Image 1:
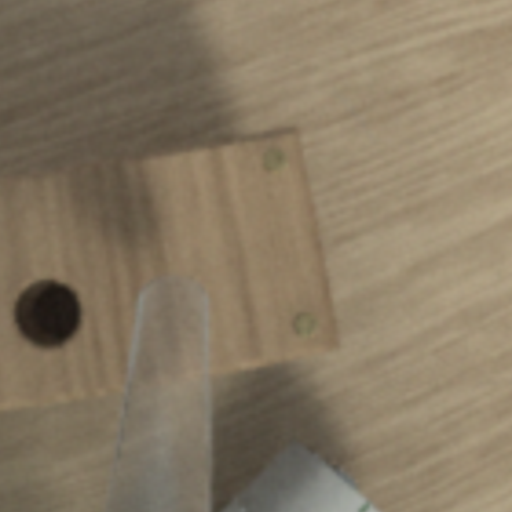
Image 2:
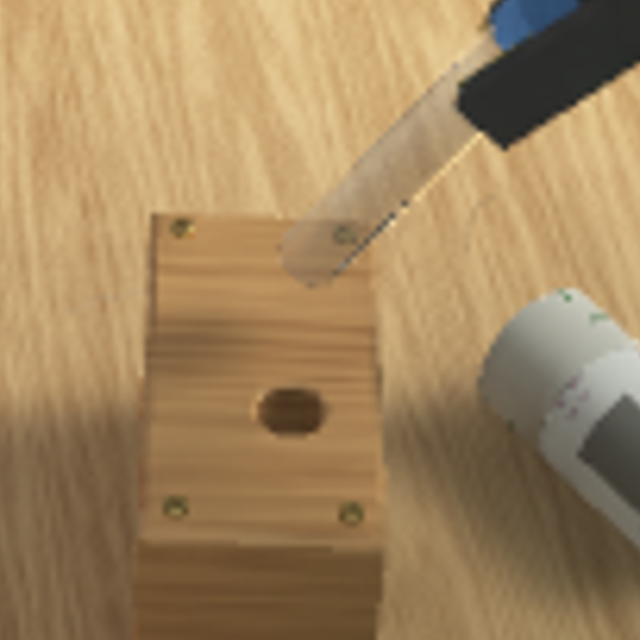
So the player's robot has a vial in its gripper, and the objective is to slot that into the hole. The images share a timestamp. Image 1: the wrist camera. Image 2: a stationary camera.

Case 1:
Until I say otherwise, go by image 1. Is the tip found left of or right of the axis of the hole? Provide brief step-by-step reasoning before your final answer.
Tip at (173, 302), hole at (47, 312)
Gap along the axis ≈ 14.0 mm
Pushed straight in, it lands at (167, 302)
Its miss has a component of 120.6 px right
Scale that way ≈ 6.26 px/mm
Offset = 120.6 / 6.26 = 19.3 mm
Answer: right

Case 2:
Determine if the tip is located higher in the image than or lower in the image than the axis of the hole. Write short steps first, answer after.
Tip at (173, 302), hole at (47, 312)
Gap along the axis ≈ 14.0 mm
Pushed straight in, it lands at (167, 302)
Its miss has a component of 9.4 px up in the image
Scale that way ≈ 6.16 px/mm
Offset = 9.4 / 6.16 = 1.5 mm
Answer: higher

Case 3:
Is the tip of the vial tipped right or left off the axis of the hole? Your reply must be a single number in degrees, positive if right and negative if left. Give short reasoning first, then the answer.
Tip at (173, 302)
30 mm back along its center line: (164, 425)
If it were straight, that would be at (192, 304)
The difference has a component of 25.4 px left
At about 9.05 px/mm, that's 25.4 / 9.05 = 2.8 mm
Its tail end leans asin(2.8 / 30) = 5° that way, so its tip points right
Answer: 5

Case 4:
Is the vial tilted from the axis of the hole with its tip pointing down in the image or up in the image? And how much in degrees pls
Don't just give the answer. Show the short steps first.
Tip at (173, 302)
30 mm back along its center line: (164, 425)
If it were straight, that would be at (192, 304)
The difference has a component of 123.8 px down in the image
At about 8.87 px/mm, that's 123.8 / 8.87 = 14.0 mm
Its tail end leans asin(14.0 / 30) = 28° that way, so its tip points up in the image
Answer: up, 28°

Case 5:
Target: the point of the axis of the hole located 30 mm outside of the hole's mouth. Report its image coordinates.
(27, 316)

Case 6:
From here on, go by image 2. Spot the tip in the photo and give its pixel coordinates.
(304, 263)

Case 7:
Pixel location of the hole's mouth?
(290, 409)

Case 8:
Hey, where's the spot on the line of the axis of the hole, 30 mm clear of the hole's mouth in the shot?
(301, 273)

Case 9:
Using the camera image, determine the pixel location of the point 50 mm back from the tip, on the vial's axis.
(467, 97)

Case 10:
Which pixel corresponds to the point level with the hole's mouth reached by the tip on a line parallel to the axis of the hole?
(299, 325)
